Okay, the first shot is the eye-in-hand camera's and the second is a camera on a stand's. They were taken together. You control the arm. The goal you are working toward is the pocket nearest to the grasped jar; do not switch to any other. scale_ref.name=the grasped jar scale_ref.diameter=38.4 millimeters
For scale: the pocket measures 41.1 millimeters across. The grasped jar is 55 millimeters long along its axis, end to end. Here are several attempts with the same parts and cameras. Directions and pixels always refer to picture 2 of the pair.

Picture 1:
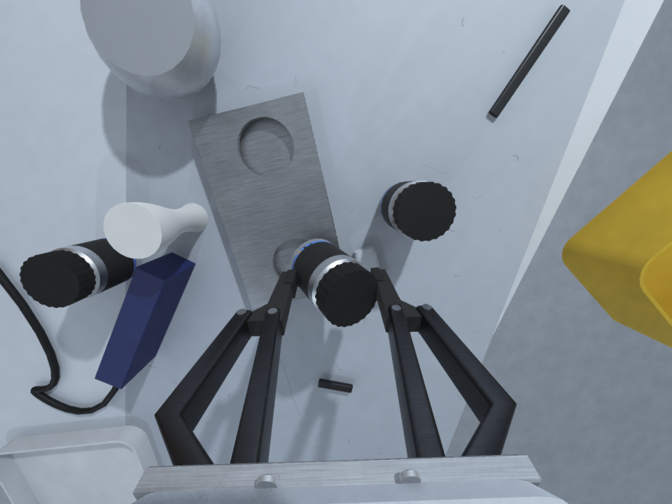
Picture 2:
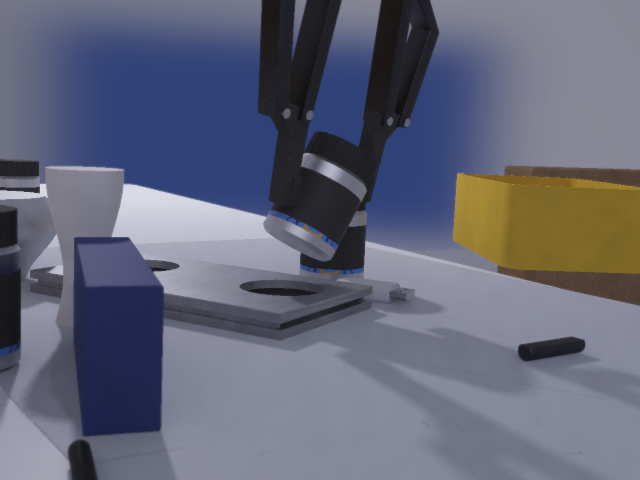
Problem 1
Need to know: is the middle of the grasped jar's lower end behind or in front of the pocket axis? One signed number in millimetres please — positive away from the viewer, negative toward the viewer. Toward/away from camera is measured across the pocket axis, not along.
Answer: 14.4

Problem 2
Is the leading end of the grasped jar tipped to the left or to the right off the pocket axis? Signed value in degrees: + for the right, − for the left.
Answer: -25

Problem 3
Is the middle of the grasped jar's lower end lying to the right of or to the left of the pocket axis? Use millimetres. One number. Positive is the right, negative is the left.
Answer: 5.5
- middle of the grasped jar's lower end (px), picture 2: [295, 245]
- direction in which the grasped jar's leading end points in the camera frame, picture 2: [-0.46, 0.88, -0.14]

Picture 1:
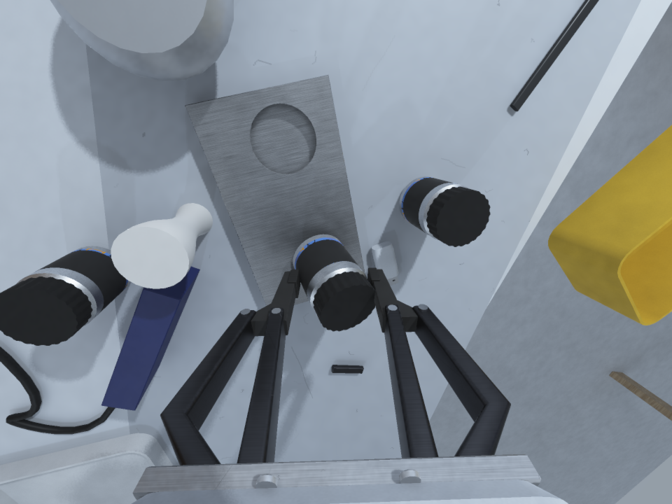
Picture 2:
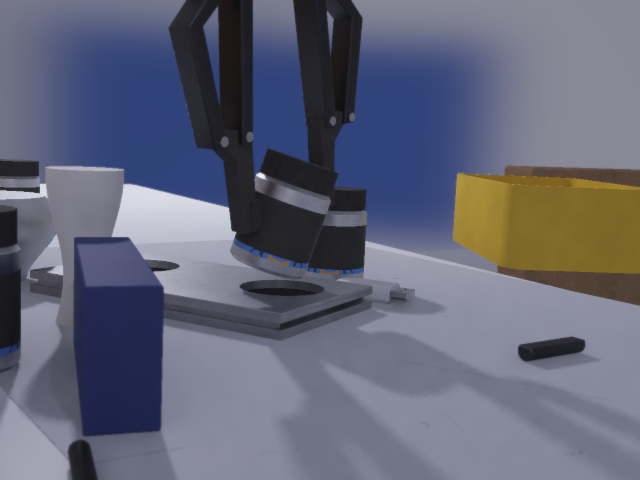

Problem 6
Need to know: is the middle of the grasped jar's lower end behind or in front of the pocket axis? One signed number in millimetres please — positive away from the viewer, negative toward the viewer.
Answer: 7.5

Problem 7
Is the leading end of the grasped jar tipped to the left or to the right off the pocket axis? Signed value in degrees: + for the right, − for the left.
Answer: -17

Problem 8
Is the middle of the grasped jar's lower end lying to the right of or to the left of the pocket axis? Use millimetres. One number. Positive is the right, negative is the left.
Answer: -8.2
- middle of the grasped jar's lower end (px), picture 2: [265, 266]
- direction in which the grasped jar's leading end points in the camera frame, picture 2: [-0.33, 0.94, 0.10]

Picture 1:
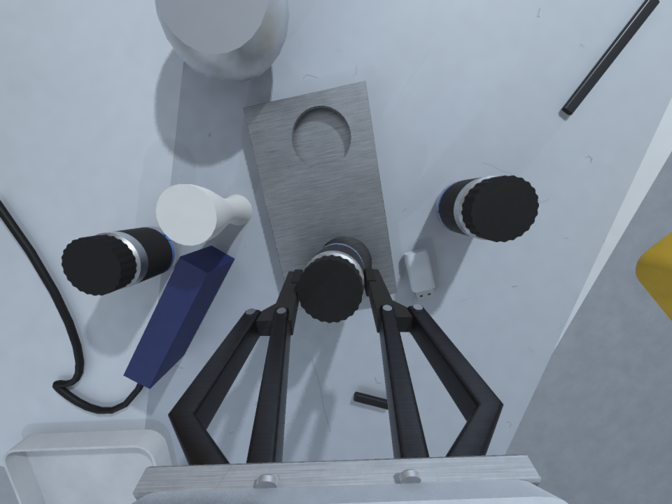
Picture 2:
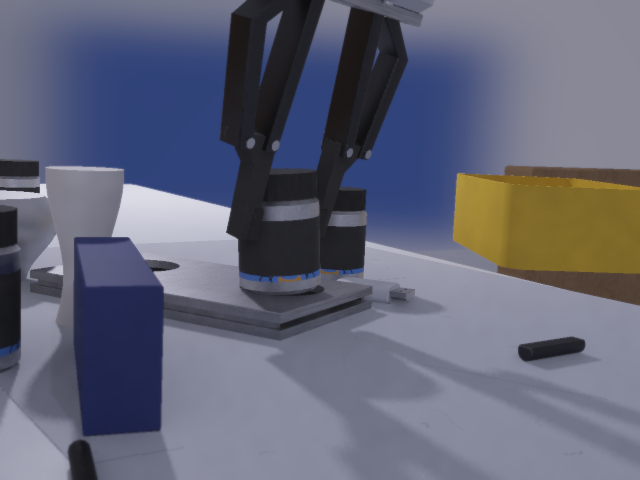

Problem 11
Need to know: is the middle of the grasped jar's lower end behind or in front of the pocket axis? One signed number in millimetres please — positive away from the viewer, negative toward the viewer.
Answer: -5.8

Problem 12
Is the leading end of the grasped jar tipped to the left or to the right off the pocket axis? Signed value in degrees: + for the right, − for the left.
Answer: 4

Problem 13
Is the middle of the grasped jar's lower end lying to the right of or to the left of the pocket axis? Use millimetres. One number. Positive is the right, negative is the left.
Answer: -1.0
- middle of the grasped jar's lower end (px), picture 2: [280, 286]
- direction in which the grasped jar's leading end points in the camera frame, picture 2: [0.01, 0.99, 0.16]

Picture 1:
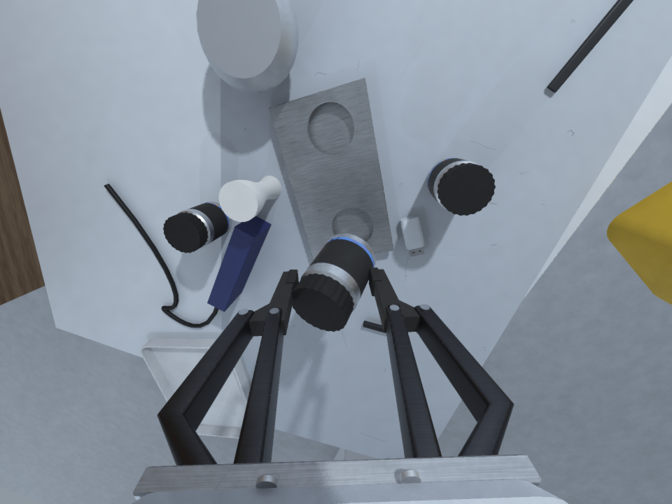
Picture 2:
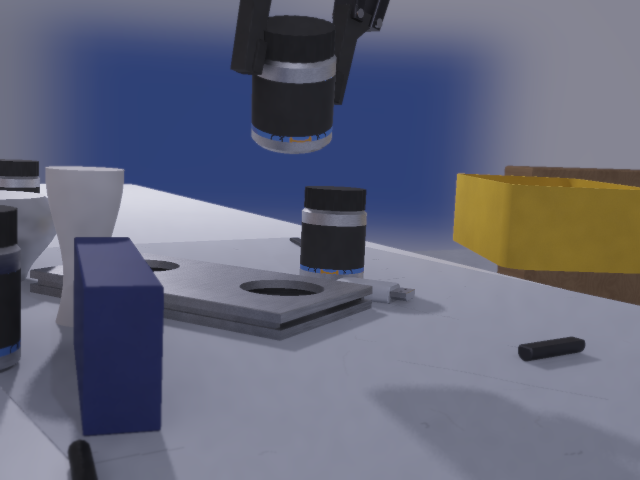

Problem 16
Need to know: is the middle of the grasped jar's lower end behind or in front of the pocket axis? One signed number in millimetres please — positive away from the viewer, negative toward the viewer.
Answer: 6.6

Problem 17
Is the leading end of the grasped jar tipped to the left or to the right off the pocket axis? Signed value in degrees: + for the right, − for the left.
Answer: 0

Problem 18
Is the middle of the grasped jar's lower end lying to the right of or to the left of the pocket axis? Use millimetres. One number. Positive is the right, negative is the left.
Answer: 1.6
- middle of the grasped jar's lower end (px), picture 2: [291, 139]
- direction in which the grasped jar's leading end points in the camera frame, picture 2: [-0.05, 0.87, 0.48]

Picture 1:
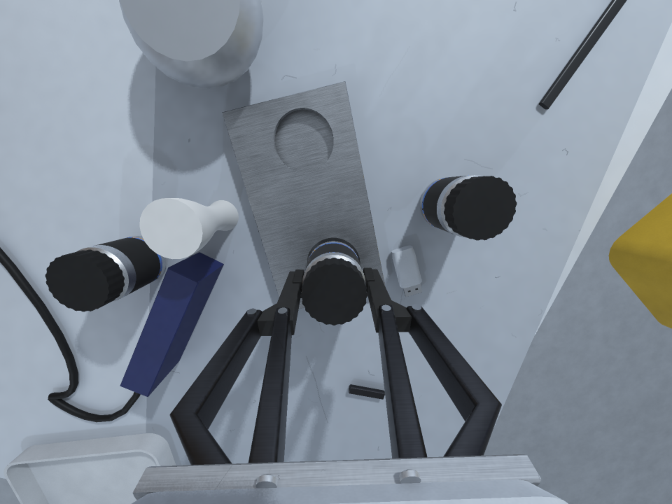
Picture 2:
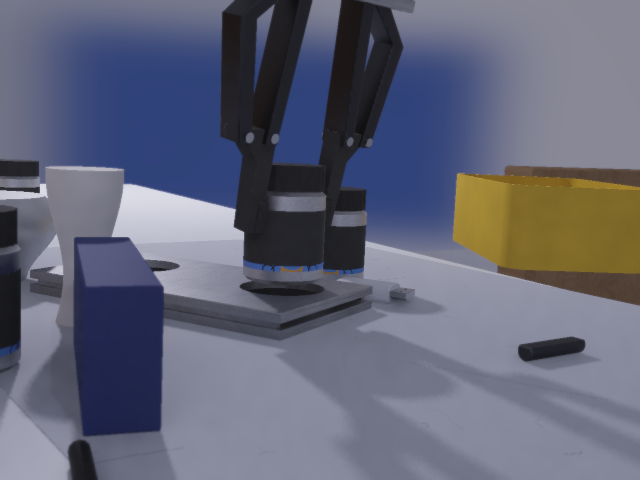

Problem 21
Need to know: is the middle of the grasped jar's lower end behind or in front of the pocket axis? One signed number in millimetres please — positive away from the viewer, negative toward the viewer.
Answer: 0.0

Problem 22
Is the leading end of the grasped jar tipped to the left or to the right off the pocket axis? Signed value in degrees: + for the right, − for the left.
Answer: 0

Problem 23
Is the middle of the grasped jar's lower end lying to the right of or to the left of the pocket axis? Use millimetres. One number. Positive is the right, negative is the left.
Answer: 0.0
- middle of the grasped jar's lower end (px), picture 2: [282, 278]
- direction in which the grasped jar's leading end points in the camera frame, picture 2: [-0.05, 0.99, 0.12]
